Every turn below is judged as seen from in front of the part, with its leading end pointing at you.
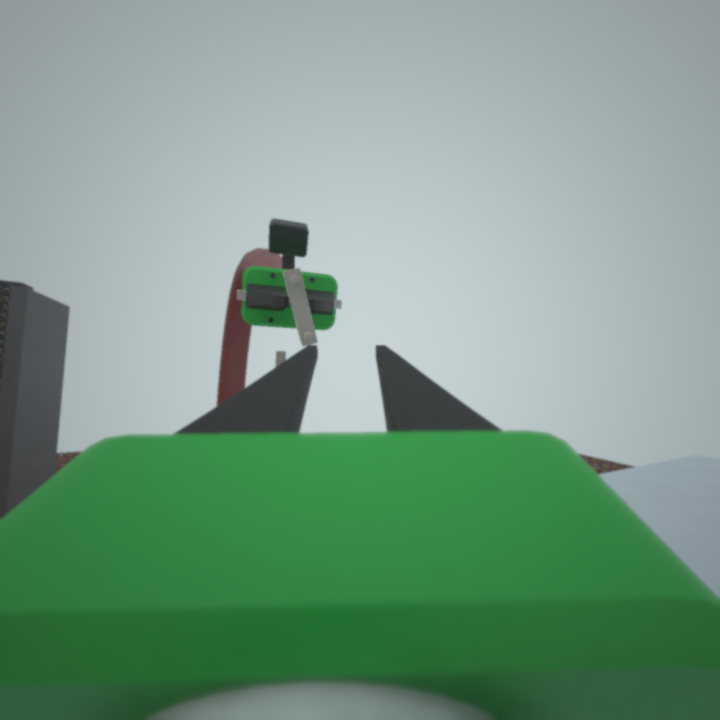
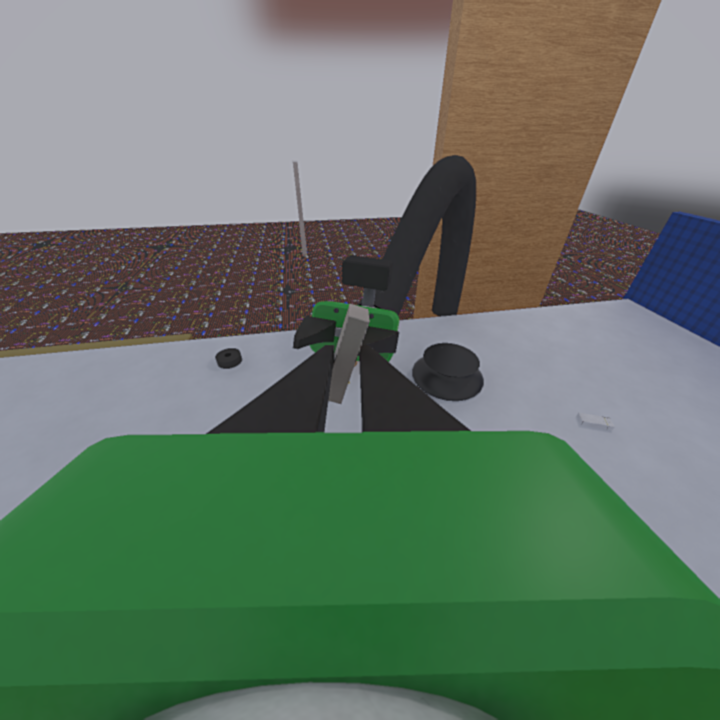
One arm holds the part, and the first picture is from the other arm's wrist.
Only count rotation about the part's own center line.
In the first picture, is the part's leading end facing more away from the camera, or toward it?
toward
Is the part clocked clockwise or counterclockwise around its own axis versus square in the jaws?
counterclockwise
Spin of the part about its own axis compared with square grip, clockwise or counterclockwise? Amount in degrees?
counterclockwise, 17 degrees
